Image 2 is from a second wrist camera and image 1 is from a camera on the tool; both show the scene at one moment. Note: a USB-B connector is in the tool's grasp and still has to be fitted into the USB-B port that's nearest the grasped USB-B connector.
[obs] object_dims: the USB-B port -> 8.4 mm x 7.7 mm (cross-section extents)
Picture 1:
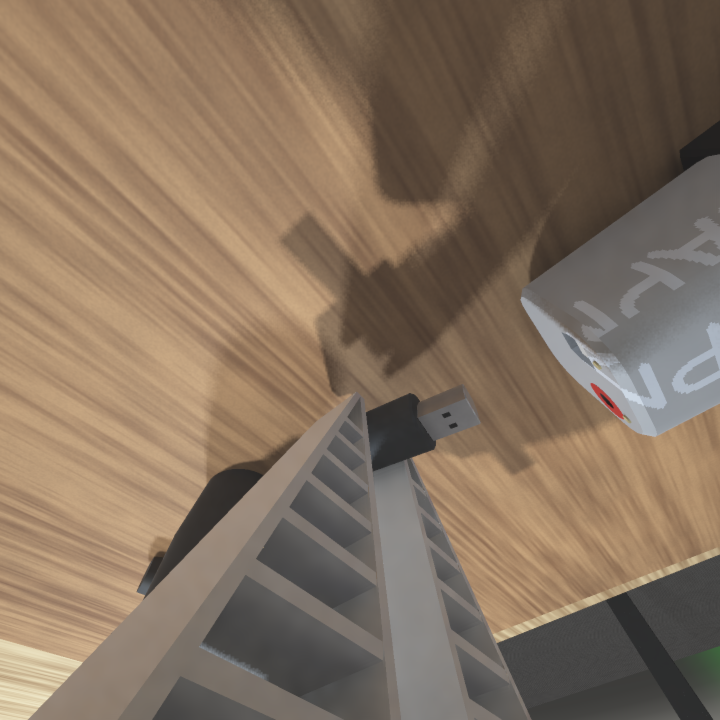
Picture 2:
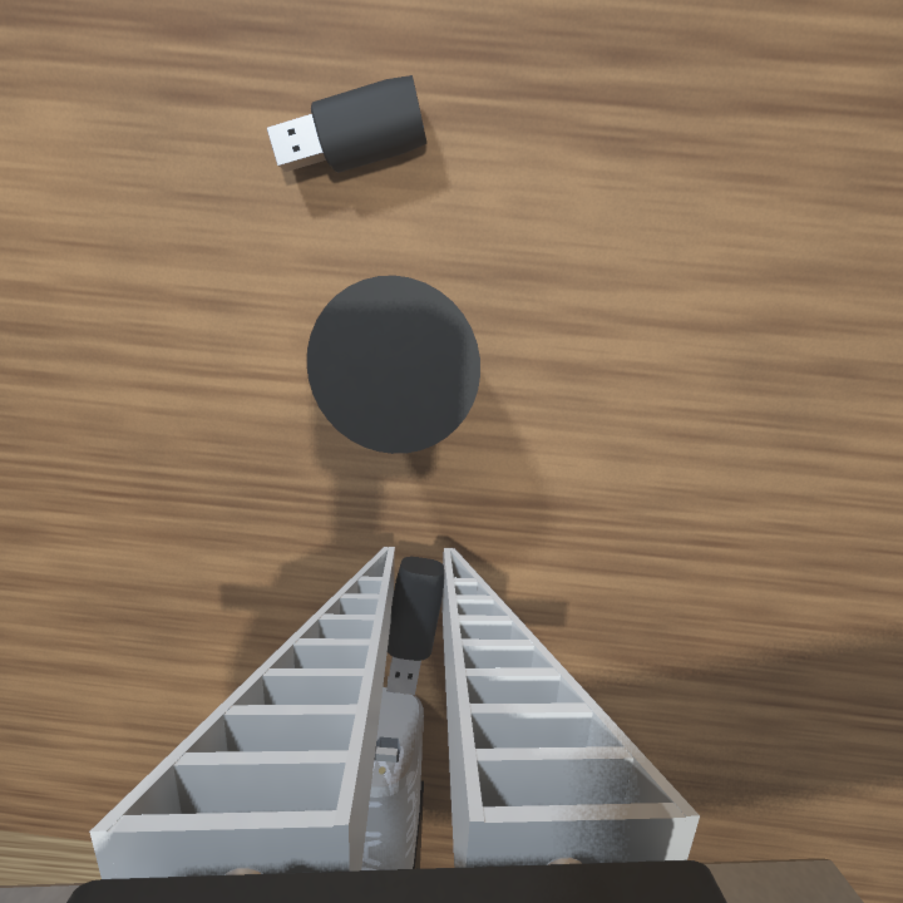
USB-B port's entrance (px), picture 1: (577, 348)
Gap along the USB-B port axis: 24.5 mm
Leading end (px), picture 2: (401, 685)
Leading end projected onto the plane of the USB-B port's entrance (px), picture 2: (399, 750)
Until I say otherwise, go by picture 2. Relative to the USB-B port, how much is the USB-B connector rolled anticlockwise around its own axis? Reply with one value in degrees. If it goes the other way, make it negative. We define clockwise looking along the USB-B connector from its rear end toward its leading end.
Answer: 6
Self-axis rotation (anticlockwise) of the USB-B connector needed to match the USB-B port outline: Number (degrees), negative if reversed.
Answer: -6
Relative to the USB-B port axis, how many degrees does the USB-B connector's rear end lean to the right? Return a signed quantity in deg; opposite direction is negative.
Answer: 8
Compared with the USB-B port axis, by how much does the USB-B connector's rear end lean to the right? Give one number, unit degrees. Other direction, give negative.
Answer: 8
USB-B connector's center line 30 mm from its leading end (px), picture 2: (419, 587)
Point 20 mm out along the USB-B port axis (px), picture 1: (495, 400)
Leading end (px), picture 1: (471, 401)
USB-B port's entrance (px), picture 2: (386, 749)
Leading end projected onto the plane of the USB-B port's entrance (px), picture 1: (570, 336)
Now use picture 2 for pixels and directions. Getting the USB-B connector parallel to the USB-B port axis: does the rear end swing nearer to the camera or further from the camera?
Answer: Nearer
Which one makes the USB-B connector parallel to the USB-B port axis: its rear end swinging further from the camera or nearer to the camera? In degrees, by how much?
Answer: Nearer, 7°
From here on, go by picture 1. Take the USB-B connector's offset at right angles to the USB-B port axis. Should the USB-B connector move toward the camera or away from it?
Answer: away
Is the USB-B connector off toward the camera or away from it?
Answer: toward
